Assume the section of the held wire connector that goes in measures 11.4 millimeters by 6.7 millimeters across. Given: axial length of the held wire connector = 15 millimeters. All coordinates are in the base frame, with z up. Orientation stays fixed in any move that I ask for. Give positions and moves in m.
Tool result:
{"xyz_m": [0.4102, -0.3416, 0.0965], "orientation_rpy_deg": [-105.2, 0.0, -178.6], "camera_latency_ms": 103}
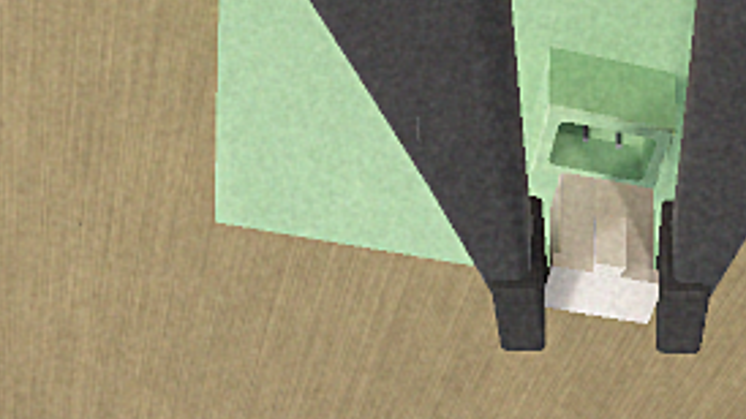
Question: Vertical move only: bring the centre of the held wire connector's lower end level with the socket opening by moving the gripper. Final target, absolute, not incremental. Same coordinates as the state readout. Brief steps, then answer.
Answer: Now at [0.4102, -0.3416, 0.0965]
Move by [0.0000, 0.0000, -0.0076]
x: 0.4102 + 0.0000 = 0.4102
y: -0.3416 + 0.0000 = -0.3416
z: 0.0965 - 0.0076 = 0.0889
Answer: [0.4102, -0.3416, 0.0889]
